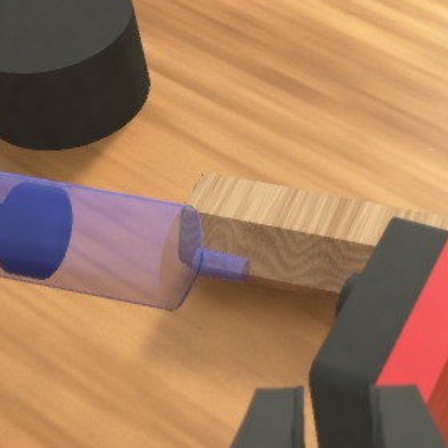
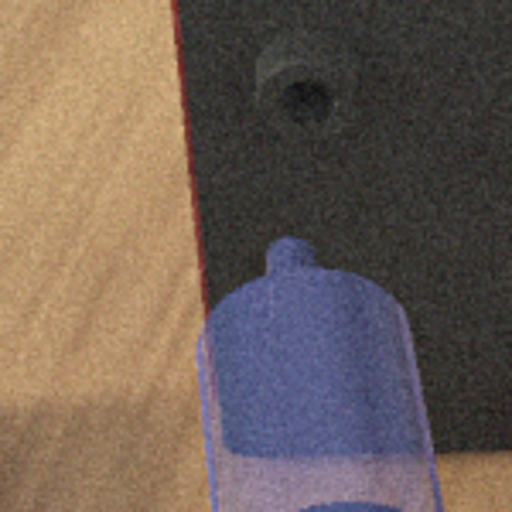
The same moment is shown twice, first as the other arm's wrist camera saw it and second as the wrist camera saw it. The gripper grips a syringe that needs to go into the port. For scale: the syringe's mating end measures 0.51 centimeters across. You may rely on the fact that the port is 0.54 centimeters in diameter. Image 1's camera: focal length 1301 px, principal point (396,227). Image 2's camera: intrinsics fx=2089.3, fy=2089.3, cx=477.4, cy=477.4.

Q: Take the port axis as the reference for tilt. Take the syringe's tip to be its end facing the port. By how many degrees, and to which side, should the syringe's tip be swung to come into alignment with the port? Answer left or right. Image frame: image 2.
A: 6 degrees, right
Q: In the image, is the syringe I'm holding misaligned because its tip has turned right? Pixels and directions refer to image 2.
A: No
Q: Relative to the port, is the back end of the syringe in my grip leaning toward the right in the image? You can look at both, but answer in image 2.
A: Yes
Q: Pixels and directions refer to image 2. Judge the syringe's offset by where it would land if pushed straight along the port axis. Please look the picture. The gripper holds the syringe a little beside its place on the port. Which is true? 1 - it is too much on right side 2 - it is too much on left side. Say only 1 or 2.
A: 2
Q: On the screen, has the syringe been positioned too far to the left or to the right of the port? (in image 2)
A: It has been positioned too far to the left.
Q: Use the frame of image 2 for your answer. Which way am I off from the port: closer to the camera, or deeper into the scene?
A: Deeper into the scene.
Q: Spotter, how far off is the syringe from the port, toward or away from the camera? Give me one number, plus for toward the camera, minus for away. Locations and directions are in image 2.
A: -2 mm
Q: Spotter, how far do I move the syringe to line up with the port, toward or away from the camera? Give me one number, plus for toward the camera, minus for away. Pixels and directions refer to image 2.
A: +2 mm
